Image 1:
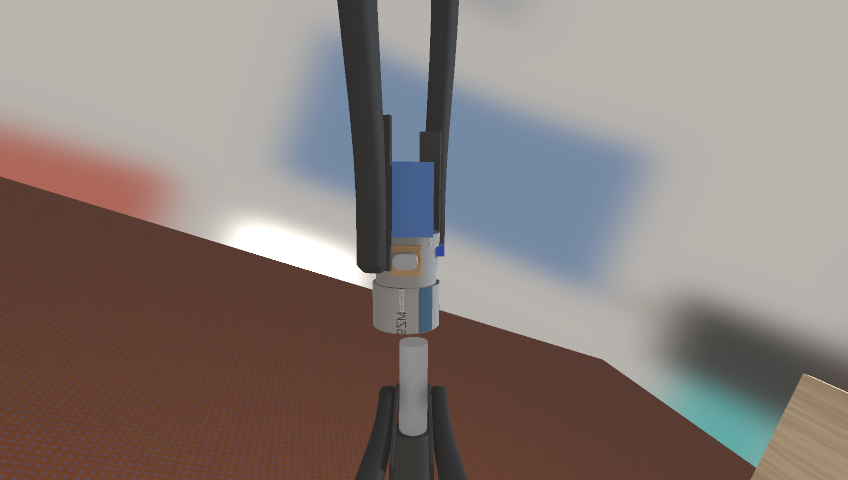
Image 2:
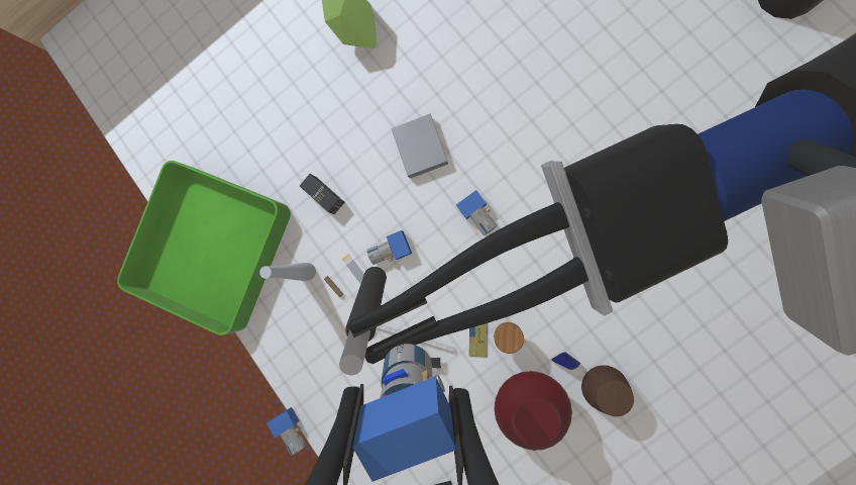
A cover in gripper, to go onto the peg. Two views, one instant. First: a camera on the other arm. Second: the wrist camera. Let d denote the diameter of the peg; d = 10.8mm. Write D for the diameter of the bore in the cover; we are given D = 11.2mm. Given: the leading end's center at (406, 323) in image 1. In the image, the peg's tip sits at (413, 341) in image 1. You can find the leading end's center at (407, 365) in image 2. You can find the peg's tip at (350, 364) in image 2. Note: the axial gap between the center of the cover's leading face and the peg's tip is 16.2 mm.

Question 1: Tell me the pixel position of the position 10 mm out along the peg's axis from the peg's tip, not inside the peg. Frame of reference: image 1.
(413, 316)
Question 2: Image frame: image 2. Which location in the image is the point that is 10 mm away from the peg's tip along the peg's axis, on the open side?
(347, 377)
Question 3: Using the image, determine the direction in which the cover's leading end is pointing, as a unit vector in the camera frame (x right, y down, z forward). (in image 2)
[-0.02, -0.26, 0.96]
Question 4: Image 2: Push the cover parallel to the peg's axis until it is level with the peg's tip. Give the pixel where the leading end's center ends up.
(408, 346)
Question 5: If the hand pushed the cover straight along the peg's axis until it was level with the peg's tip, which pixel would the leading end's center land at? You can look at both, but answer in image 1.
(405, 373)
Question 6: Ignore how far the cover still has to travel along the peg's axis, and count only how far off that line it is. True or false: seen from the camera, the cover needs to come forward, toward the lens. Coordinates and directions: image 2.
False
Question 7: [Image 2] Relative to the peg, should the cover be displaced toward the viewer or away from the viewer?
Away from the viewer
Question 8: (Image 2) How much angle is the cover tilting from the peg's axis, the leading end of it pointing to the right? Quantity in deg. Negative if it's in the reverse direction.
0
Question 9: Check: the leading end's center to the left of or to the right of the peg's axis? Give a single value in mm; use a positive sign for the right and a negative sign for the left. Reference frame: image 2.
24.6
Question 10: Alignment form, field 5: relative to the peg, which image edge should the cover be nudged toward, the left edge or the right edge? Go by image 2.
Left edge
